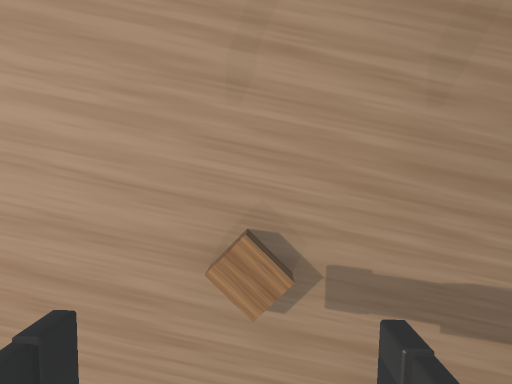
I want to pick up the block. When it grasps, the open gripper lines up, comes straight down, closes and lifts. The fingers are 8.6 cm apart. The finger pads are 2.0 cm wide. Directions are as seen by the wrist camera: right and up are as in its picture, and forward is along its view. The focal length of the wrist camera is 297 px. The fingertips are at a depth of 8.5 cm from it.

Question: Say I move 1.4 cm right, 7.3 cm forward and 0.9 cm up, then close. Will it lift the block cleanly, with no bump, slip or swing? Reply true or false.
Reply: true

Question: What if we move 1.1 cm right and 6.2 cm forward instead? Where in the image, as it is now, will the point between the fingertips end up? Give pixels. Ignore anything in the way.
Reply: [261, 285]

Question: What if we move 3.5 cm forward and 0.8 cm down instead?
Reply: [234, 326]

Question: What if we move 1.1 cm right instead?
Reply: [262, 352]

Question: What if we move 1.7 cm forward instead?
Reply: [231, 326]
